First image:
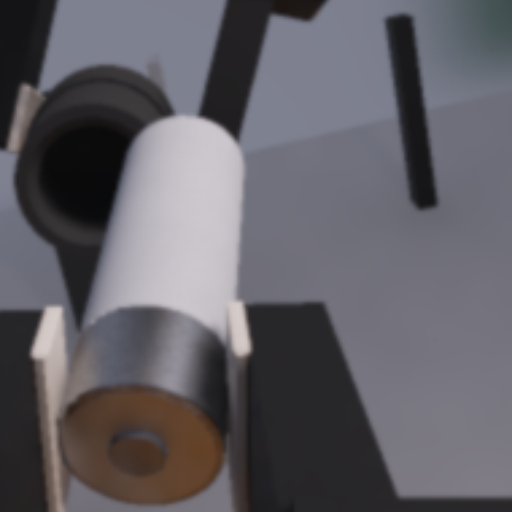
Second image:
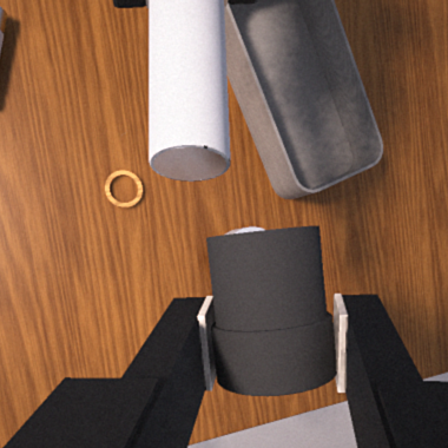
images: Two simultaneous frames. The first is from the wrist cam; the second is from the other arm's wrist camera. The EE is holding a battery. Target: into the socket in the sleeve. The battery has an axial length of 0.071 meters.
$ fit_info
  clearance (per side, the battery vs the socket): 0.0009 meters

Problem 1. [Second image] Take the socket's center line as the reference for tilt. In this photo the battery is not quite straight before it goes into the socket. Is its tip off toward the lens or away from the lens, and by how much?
Toward the lens, 15°
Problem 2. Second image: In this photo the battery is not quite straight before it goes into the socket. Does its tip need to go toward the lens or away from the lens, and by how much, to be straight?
Away from the lens, 15°
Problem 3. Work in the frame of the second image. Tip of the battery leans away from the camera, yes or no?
No
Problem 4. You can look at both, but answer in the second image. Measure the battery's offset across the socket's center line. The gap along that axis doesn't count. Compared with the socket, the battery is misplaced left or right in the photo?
Left
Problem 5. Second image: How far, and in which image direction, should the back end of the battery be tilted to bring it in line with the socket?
4° to the left
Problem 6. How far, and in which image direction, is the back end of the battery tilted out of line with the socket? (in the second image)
4° to the right
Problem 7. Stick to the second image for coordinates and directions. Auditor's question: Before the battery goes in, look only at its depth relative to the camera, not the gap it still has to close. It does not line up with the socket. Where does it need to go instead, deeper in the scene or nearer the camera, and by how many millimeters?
Deeper in the scene, 9.1 mm
